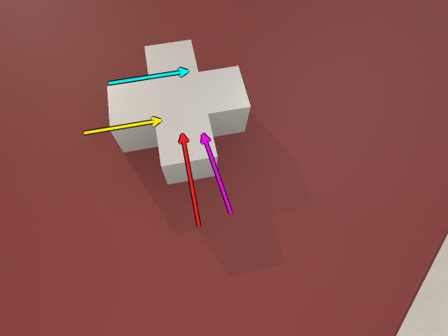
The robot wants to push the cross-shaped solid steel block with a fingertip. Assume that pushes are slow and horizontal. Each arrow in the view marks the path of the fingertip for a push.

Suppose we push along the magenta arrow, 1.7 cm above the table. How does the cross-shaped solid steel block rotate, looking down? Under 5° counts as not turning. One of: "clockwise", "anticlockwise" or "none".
anticlockwise

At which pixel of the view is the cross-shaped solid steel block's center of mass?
(179, 110)

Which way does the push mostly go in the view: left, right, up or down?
up

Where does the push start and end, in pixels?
From (230, 212) to (203, 134)
